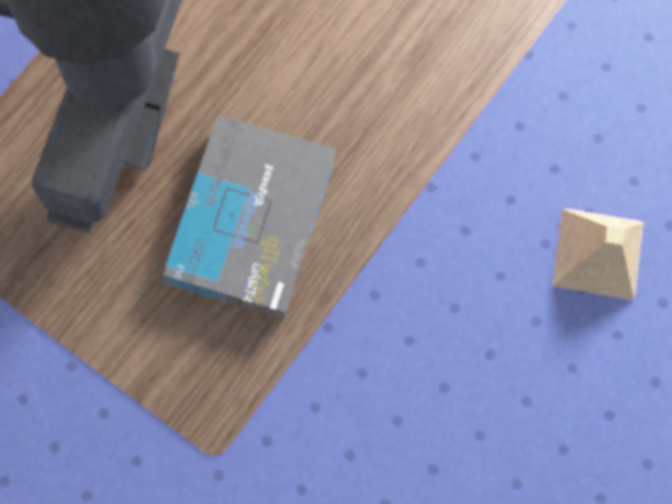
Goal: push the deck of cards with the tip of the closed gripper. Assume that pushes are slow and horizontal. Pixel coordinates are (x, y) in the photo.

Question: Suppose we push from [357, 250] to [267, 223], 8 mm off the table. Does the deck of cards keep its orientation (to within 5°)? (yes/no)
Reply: yes

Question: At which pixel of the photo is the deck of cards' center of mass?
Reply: [250, 216]

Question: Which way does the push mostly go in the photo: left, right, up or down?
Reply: left
